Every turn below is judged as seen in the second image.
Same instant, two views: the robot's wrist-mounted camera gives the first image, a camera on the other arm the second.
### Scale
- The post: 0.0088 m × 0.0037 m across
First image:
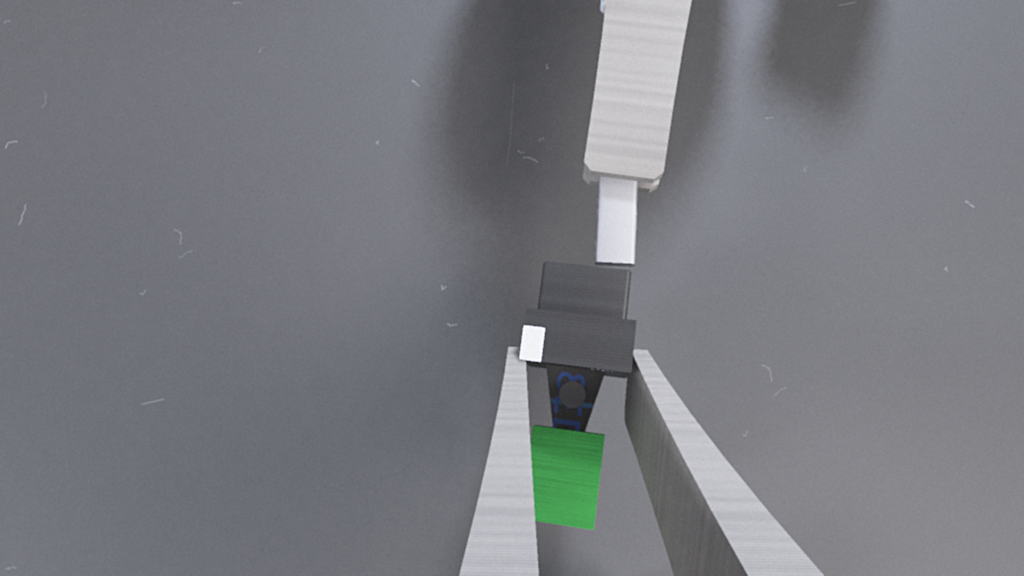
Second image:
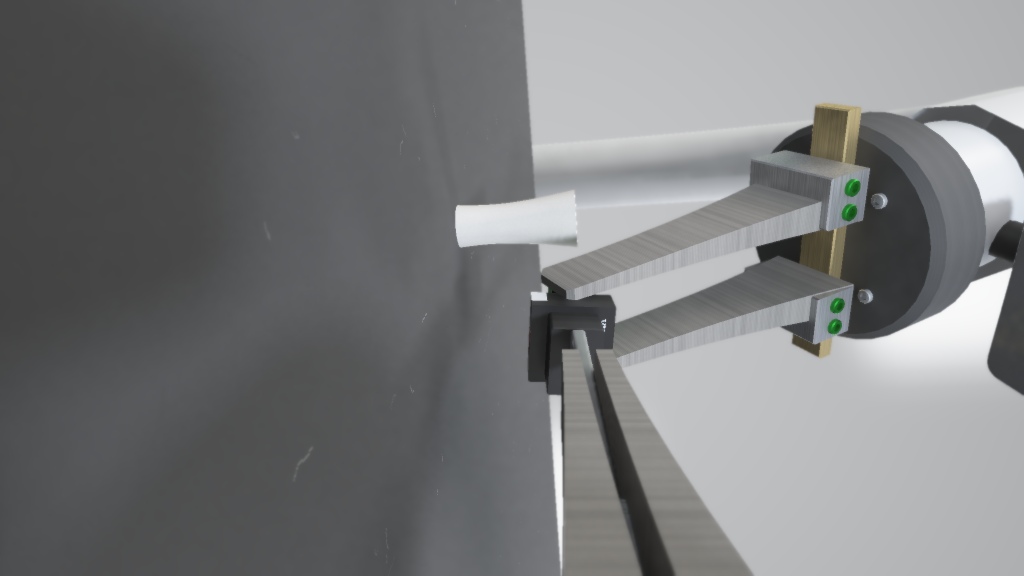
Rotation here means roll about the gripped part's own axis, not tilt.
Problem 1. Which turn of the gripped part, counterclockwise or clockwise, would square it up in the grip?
Counterclockwise
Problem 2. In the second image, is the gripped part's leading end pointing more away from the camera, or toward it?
Toward
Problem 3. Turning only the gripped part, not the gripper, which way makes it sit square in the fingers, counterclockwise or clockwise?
Counterclockwise
